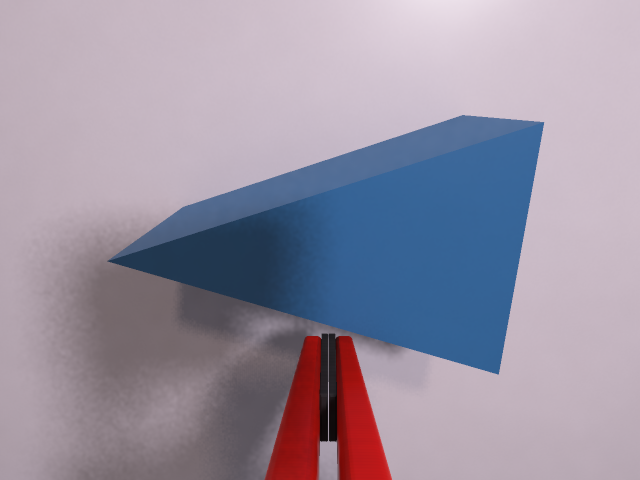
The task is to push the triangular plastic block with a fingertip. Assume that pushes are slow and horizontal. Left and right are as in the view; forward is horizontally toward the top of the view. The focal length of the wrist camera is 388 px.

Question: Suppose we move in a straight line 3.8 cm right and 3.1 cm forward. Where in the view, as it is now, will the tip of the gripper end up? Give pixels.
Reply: [491, 240]

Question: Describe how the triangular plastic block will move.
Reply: It slides, and turns counterclockwise by about 40° (seen from above).

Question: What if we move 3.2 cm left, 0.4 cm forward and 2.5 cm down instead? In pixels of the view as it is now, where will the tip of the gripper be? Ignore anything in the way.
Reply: [227, 294]

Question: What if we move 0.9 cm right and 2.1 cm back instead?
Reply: [359, 416]

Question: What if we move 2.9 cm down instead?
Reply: [328, 299]

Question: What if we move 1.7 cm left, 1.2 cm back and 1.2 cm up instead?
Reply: [259, 425]

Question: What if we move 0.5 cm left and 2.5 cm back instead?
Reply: [309, 428]
